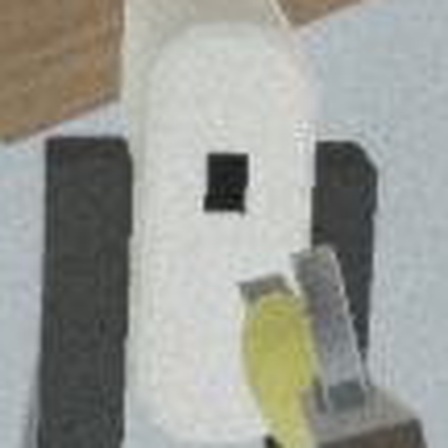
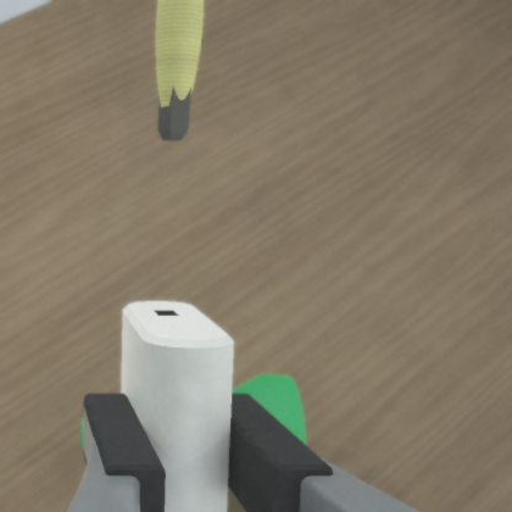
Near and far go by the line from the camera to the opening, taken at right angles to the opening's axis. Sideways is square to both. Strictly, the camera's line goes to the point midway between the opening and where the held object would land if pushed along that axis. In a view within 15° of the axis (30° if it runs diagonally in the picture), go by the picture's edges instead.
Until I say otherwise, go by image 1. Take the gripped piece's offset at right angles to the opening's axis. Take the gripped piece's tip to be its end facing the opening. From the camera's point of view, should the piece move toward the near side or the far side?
Toward the near side.
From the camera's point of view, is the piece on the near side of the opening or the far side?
The far side.
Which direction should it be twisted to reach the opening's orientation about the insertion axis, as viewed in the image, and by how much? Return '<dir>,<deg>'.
clockwise,15.7
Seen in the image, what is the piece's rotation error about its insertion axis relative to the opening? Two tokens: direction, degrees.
anticlockwise 15.7
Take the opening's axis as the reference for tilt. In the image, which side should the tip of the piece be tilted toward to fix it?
Right
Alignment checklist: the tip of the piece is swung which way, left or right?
left
